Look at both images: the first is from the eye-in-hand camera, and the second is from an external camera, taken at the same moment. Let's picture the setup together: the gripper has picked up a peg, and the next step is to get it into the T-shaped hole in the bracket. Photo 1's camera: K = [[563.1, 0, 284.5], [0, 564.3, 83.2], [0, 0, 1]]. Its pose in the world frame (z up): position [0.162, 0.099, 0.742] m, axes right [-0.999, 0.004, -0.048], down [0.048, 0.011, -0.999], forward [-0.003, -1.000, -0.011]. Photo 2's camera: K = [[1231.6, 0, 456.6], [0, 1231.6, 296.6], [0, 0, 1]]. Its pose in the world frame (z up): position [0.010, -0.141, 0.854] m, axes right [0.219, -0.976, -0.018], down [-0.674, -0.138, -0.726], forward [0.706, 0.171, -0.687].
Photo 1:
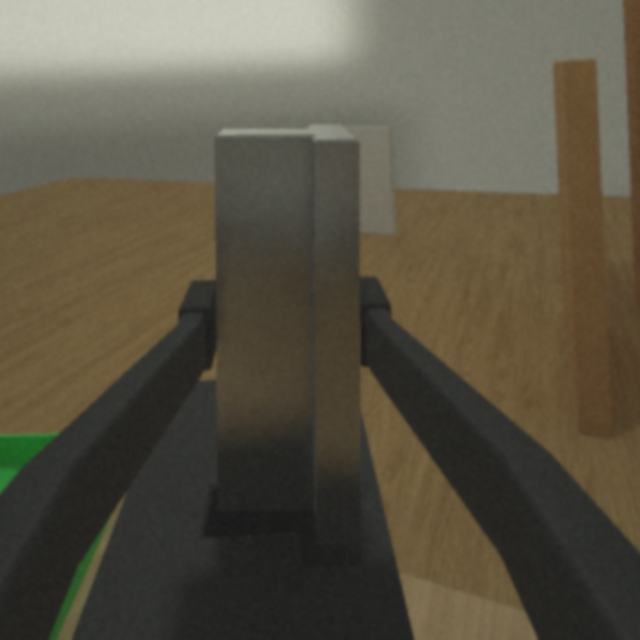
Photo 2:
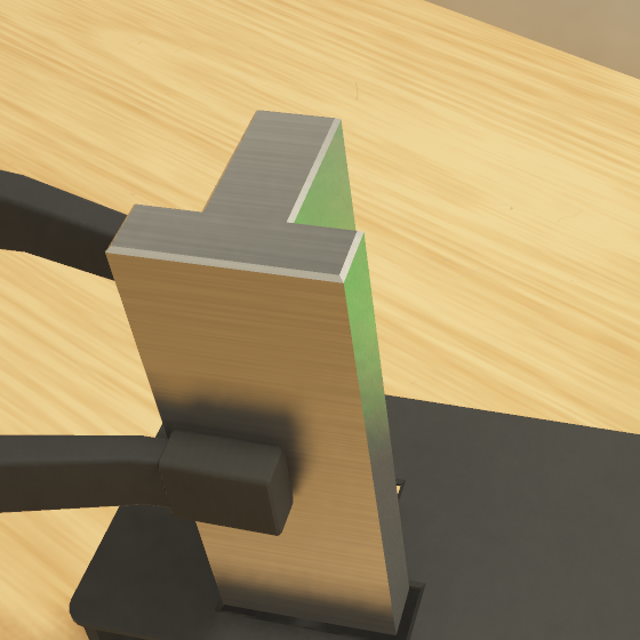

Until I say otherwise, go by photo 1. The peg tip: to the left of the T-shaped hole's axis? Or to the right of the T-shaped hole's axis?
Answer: right
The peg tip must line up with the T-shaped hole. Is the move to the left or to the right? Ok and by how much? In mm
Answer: left, 3 mm
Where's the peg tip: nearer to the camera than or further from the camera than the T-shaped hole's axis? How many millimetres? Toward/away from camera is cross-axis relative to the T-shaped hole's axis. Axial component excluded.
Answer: 0 mm
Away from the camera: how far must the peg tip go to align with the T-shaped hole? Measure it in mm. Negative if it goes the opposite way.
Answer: 0
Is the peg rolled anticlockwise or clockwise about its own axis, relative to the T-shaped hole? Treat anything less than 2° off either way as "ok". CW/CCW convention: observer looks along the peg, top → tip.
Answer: ok
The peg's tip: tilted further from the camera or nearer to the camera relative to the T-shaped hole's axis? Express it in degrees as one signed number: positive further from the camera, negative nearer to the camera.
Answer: 0.8
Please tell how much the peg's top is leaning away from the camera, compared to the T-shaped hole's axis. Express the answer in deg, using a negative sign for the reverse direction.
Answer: -0.8
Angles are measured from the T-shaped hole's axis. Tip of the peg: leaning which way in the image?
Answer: Left
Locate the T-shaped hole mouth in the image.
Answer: [278, 506]
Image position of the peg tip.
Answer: [286, 492]
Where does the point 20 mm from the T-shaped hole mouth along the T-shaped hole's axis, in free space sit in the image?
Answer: [275, 441]
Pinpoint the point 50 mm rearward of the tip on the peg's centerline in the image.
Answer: [285, 329]
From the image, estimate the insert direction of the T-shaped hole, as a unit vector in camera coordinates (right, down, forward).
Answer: [0.05, 1.00, 0.01]
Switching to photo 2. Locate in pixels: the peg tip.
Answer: [334, 545]
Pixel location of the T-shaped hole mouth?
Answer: [338, 546]
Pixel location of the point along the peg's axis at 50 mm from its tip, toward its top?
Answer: [307, 409]
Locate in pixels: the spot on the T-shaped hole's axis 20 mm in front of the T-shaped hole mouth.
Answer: [331, 494]
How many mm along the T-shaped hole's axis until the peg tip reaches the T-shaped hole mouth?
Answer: 4 mm
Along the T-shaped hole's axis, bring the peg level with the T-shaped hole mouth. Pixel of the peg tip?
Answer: [336, 555]
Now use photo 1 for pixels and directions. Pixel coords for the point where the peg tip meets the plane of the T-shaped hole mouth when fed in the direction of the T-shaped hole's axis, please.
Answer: [286, 505]
